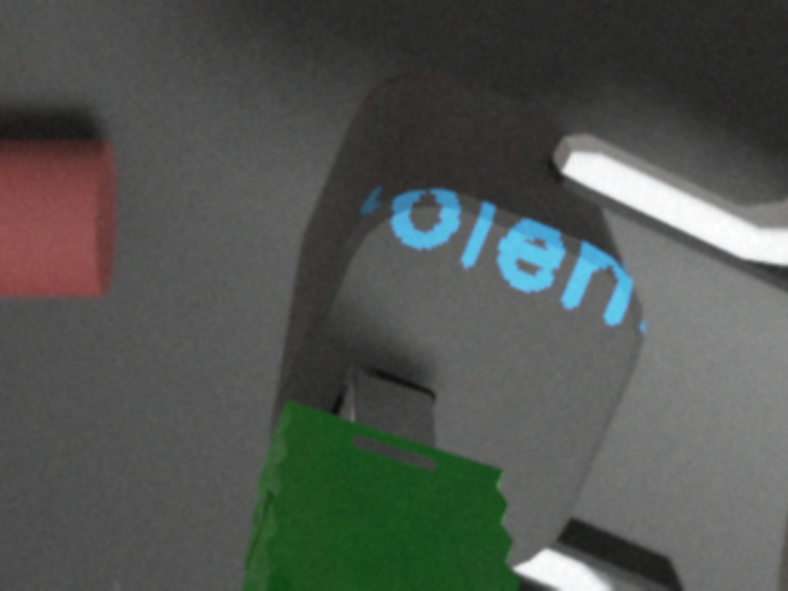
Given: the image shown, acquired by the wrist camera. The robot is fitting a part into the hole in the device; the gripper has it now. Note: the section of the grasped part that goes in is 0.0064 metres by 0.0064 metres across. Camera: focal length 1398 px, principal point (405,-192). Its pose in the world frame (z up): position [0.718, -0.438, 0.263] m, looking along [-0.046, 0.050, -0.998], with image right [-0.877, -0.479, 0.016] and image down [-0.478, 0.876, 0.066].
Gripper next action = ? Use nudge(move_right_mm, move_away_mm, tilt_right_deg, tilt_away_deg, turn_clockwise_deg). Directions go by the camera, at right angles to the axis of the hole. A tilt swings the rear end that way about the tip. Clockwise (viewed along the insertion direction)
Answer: nudge(-0.2, 0.1, 0, 0, 4)
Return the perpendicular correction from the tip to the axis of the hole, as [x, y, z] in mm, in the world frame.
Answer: [0.2, 0.1, 0.0]
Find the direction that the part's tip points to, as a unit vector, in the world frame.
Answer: [0.00, -0.02, -1.00]
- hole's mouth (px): (378,417)
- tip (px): (381,420)
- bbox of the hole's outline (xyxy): [317, 358, 439, 475]
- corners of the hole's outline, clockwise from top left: (352,358), (439,392), (403,475), (317,441)
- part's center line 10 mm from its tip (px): (380,494)
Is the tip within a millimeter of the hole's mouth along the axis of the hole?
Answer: yes
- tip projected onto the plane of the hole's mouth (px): (381,416)
